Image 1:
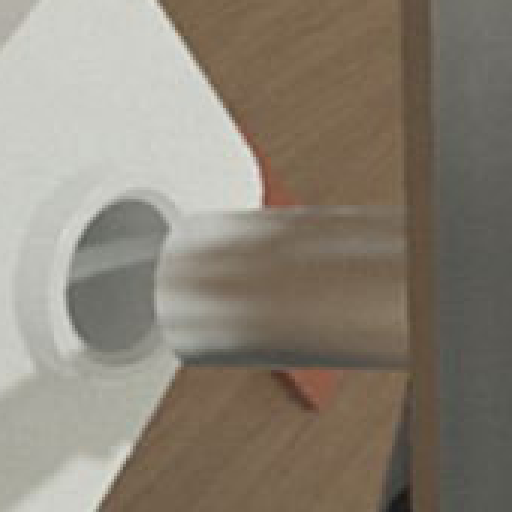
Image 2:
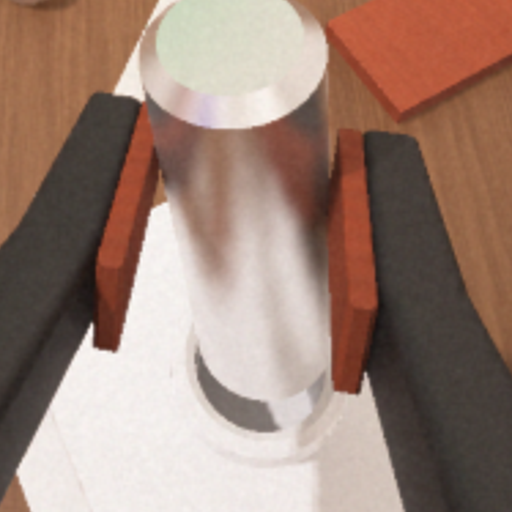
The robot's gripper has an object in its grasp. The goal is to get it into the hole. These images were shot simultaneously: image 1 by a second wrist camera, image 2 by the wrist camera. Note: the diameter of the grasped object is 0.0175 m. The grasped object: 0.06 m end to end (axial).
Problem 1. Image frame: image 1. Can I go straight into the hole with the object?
No. Swing the object's rear end 10° down in the image and 2° towards the camera, pivoting on its leading end. Then guide it straight in.
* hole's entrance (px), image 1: (132, 277)
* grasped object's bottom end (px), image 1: (187, 289)
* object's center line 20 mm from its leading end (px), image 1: (346, 287)
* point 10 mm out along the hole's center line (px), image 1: (202, 292)
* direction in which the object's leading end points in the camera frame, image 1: [-0.93, 0.04, 0.36]
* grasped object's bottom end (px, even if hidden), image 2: (265, 339)
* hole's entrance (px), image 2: (260, 358)
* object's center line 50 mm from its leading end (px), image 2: (237, 104)
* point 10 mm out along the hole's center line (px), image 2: (266, 334)
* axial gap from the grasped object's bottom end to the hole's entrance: 7.9 mm
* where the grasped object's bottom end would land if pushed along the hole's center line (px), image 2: (261, 358)
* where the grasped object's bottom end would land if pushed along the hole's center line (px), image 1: (133, 278)
